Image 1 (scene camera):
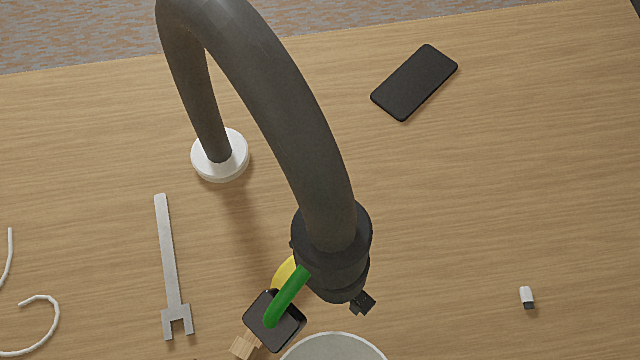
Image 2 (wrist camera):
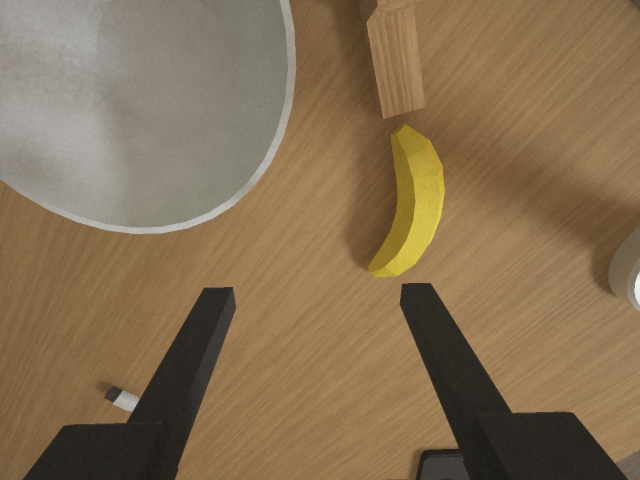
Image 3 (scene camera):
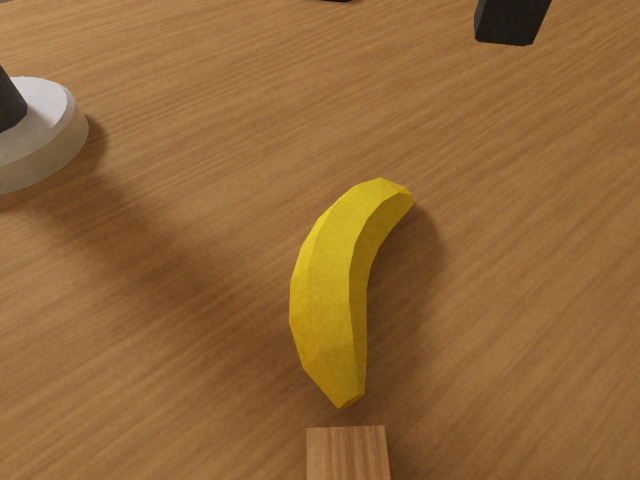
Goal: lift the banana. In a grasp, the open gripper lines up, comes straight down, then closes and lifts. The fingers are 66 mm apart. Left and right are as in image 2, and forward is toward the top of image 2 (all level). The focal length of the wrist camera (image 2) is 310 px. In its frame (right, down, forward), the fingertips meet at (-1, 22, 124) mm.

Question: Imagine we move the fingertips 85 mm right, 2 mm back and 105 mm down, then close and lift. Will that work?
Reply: Yes.

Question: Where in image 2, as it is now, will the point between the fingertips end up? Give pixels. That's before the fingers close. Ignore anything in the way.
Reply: (434, 210)

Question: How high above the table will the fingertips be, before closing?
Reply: 9 mm

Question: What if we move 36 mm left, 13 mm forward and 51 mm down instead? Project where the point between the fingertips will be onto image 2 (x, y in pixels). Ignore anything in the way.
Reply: (249, 218)

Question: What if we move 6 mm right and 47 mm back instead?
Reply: (330, 378)

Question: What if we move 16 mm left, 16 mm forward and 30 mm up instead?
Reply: (263, 309)

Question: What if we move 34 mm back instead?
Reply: (318, 357)
